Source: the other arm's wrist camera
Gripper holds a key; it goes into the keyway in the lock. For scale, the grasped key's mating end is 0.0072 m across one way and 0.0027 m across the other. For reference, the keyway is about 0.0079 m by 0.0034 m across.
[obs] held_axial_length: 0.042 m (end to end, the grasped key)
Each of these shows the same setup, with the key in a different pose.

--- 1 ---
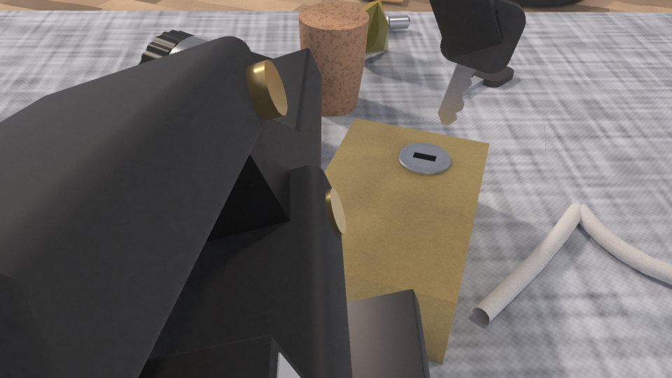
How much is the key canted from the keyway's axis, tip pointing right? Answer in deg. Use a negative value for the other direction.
-12

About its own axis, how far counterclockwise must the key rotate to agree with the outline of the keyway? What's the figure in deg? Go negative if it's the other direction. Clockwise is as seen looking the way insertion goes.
-5

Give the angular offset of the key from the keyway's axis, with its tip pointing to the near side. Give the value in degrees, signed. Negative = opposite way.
5

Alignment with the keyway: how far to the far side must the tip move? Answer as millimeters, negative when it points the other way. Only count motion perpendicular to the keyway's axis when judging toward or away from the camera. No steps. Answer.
0.3
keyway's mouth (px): (424, 156)
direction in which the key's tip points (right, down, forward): [-0.24, 0.79, 0.57]

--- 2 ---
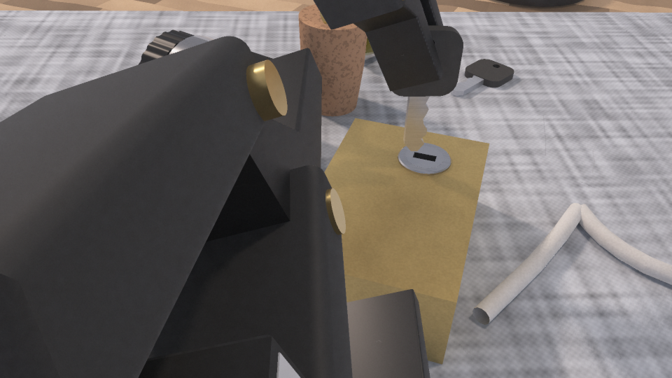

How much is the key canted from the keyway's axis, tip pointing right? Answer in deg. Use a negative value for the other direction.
0

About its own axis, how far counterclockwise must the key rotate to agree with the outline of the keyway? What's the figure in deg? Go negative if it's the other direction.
-21

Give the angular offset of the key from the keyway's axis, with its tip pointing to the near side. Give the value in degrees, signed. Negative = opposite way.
1

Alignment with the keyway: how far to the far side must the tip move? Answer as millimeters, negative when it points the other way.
4.6
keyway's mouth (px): (424, 156)
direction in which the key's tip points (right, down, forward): [-0.02, 0.79, 0.61]

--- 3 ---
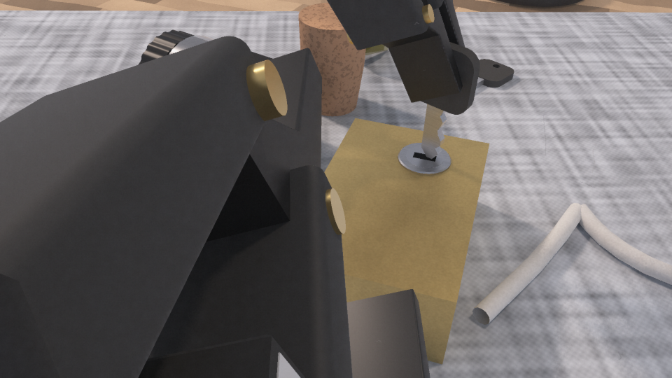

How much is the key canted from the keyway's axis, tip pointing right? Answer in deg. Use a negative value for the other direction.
0

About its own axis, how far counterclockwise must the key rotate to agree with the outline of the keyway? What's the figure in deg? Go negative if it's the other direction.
21

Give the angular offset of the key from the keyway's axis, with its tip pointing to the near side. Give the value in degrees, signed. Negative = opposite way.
-3

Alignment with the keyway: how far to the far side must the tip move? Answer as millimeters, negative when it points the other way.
-0.7
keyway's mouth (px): (424, 156)
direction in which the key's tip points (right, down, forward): [-0.01, 0.75, 0.66]

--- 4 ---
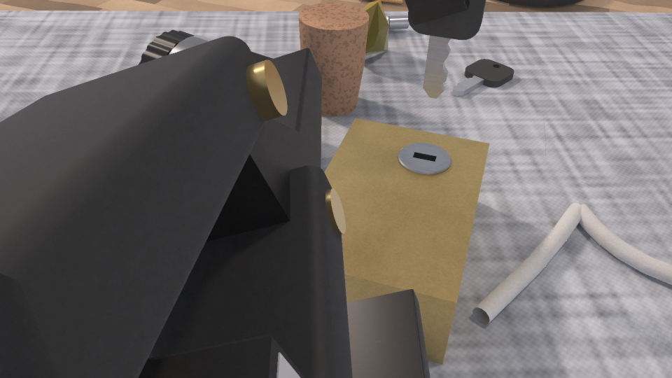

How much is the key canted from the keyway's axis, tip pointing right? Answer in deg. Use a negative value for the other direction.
0

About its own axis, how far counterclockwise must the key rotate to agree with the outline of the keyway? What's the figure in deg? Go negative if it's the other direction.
0

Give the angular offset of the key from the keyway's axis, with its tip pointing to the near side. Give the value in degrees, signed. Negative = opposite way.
0

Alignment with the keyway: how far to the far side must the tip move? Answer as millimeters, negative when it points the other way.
0.0
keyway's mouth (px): (424, 156)
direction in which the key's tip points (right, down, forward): [-0.02, 0.78, 0.62]

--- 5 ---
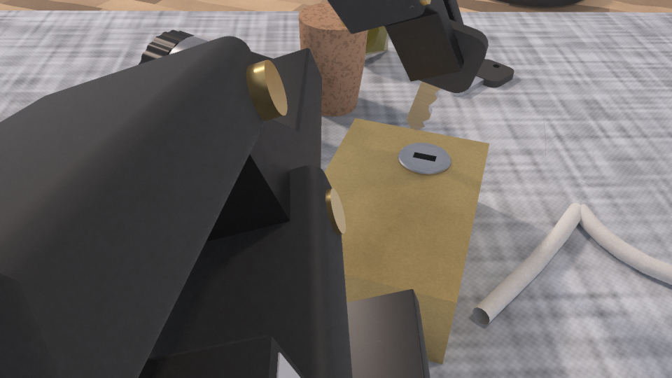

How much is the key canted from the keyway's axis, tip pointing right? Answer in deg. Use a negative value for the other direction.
-12

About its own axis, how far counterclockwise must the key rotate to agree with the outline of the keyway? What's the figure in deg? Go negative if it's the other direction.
0

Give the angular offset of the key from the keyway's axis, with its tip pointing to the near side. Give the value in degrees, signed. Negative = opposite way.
-13

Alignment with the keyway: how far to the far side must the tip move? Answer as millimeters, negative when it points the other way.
-1.8
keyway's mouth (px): (424, 156)
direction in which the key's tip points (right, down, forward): [-0.18, 0.59, 0.79]

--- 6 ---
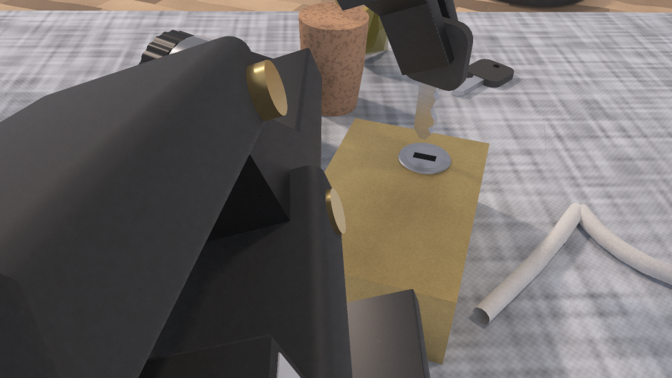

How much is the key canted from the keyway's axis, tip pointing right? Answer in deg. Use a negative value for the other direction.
0

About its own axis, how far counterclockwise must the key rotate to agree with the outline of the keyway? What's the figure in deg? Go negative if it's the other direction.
18

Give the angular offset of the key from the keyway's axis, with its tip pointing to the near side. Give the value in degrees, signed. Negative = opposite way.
0

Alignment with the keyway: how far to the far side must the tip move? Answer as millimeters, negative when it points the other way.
-2.4
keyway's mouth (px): (424, 156)
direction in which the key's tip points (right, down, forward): [-0.02, 0.78, 0.62]

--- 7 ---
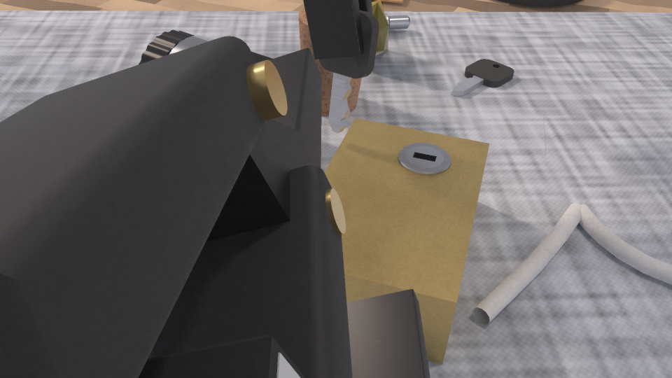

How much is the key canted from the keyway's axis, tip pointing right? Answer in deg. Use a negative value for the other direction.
-3

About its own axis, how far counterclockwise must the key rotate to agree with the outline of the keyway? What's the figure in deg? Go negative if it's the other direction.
23

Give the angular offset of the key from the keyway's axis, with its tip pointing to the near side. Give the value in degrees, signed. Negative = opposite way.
14

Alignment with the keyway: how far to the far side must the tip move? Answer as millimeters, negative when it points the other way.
-6.6
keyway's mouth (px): (424, 156)
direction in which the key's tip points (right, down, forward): [-0.11, 0.90, 0.41]

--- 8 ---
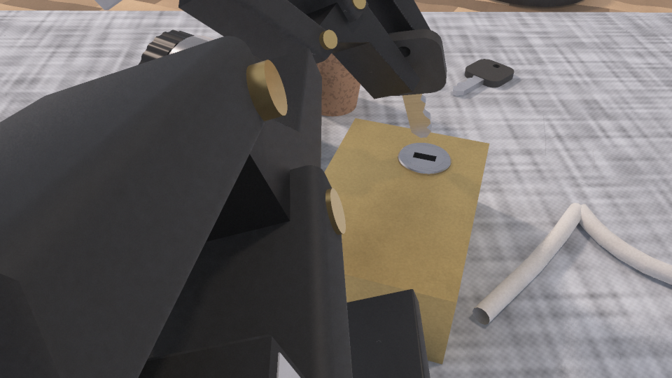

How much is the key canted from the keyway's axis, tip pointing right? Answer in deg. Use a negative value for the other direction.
14

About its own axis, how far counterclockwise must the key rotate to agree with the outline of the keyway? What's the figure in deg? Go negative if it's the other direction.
-7

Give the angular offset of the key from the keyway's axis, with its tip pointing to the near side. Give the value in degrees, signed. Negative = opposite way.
-17

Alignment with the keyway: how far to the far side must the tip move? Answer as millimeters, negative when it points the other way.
0.5
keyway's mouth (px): (424, 156)
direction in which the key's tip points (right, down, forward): [0.26, 0.59, 0.76]
